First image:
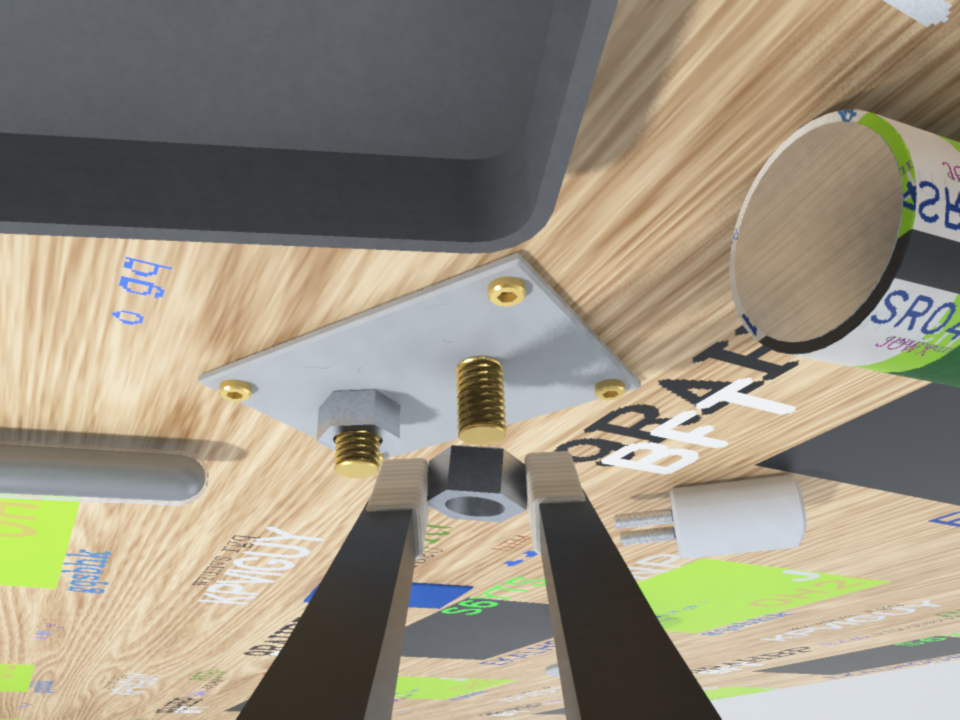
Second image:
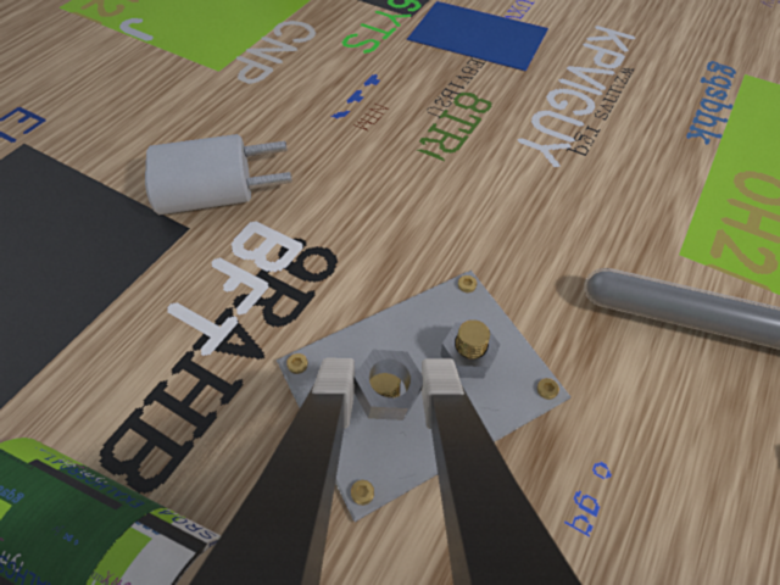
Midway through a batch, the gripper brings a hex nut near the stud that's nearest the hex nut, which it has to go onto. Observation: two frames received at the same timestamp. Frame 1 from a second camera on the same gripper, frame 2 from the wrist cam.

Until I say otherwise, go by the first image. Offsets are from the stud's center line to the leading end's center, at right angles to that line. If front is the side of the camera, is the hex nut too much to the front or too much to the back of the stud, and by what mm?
Too much to the front, 8.2 mm.

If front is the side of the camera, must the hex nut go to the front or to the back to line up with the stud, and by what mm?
To the back, 8.2 mm.

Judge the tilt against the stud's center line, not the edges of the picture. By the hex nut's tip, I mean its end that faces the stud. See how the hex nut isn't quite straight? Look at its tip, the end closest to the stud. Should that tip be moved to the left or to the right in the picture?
Left

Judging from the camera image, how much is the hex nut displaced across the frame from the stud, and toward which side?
0.8 mm toward the left

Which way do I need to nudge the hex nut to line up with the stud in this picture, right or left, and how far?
Right, 0.8 mm
